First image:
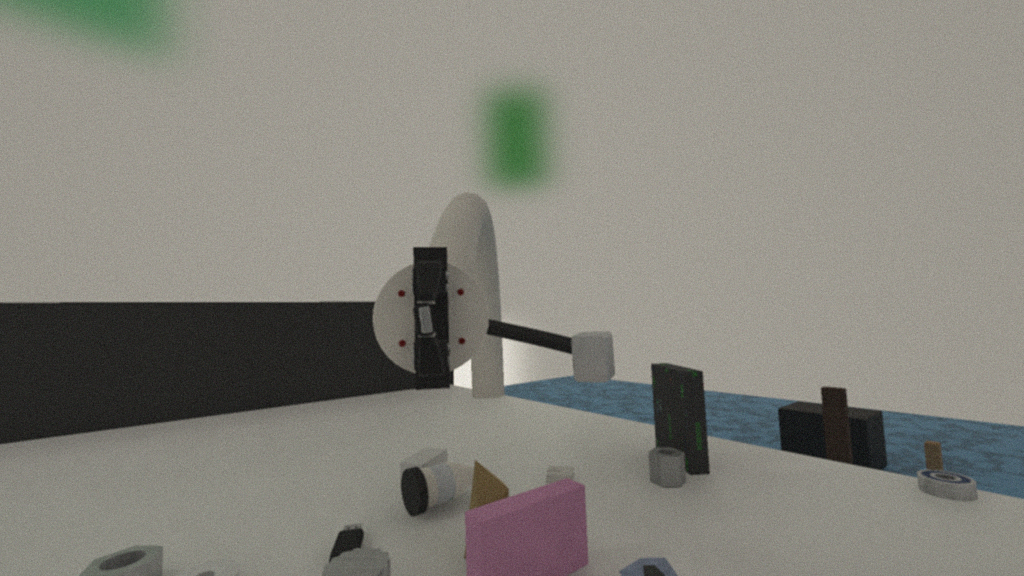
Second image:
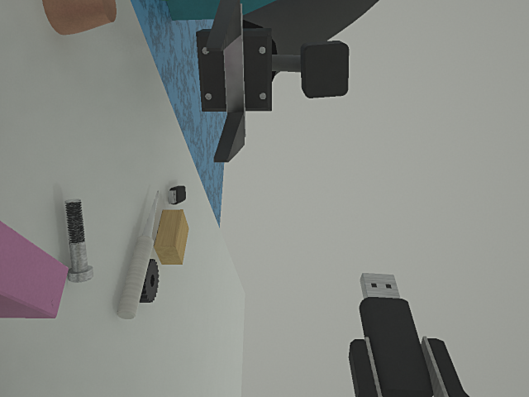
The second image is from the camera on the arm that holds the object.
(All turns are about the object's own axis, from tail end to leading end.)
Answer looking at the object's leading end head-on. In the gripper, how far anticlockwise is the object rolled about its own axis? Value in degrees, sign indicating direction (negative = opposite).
+7

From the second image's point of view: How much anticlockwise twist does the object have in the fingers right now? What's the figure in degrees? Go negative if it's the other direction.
-7

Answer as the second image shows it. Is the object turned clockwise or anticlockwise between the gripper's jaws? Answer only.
clockwise
